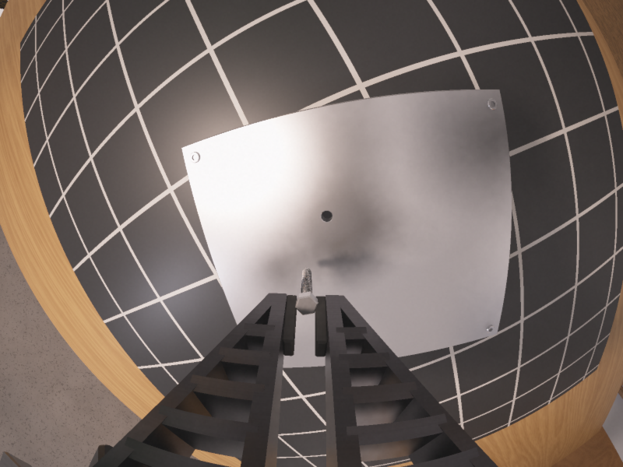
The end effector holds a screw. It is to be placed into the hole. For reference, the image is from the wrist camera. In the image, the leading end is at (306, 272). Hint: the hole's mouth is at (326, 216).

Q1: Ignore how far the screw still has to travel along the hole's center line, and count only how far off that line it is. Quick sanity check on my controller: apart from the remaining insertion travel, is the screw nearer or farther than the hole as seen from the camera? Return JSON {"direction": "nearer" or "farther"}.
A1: {"direction": "farther"}
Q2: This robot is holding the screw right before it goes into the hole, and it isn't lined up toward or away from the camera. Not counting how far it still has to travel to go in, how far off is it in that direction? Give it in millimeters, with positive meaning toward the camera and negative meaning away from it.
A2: -18 mm
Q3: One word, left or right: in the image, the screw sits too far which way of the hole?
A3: left
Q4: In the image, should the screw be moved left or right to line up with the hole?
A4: Right
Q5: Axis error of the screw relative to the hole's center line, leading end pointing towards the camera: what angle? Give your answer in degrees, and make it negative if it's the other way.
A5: -11
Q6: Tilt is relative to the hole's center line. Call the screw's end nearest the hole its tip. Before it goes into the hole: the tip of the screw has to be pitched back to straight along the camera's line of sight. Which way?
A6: Toward the lens
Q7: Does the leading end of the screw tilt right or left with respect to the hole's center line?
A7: Left
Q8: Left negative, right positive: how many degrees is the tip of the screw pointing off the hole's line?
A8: -5°
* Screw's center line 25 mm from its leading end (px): (306, 304)
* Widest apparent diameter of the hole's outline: 11 px
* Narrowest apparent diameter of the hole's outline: 11 px
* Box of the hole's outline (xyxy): [321, 210, 332, 221]
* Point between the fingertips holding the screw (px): (306, 303)
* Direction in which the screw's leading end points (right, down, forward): [-0.01, -0.16, 0.99]
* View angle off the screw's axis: 18°
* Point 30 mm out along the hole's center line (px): (318, 250)
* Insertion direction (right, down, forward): [0.11, -0.31, 0.94]
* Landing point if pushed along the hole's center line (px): (309, 262)
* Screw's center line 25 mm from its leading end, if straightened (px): (293, 318)
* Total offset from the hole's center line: 18 mm
